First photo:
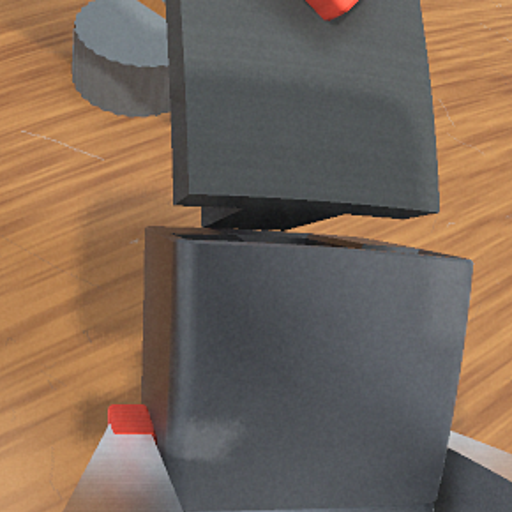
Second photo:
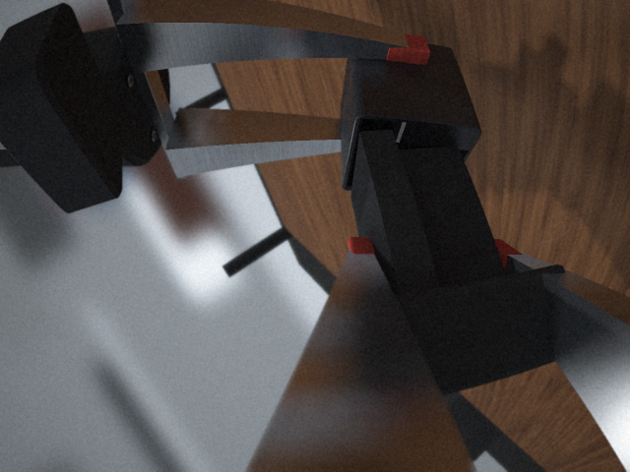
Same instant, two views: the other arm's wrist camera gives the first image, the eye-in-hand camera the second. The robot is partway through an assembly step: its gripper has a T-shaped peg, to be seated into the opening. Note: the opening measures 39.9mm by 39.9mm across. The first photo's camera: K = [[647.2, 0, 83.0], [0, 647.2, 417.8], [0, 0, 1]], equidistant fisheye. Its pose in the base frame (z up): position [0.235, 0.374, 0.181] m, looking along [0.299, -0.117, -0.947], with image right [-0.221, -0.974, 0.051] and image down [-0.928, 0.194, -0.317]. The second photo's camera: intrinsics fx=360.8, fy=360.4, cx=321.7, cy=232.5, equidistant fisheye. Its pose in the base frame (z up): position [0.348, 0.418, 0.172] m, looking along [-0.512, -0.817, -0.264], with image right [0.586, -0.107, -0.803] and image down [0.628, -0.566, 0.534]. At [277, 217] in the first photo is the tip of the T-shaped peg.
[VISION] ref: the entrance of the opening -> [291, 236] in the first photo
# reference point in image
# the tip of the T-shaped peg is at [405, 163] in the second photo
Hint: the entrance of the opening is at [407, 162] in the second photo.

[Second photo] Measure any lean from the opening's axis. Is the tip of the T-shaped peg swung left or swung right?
It's swung left.
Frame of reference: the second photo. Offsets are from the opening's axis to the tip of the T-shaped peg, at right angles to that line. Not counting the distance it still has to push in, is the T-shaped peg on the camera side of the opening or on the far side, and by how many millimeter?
On the camera side, 3.7 mm.
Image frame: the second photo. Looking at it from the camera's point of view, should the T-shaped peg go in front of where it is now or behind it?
behind
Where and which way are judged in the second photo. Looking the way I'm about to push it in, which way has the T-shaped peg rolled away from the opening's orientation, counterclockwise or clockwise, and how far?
Counterclockwise, 3.1°.
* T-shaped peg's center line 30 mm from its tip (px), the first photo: [268, 42]
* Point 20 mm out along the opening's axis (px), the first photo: [294, 116]
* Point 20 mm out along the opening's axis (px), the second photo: [413, 208]
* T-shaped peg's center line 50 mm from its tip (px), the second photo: [443, 297]
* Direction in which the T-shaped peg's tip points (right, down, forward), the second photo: [-0.14, -0.89, 0.44]
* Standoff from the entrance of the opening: 3.1 mm
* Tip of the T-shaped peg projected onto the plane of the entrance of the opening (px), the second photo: [404, 156]
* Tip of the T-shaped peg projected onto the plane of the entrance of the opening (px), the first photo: [277, 236]
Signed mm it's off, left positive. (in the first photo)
2.4 mm
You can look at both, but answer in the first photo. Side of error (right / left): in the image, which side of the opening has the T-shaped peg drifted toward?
Left
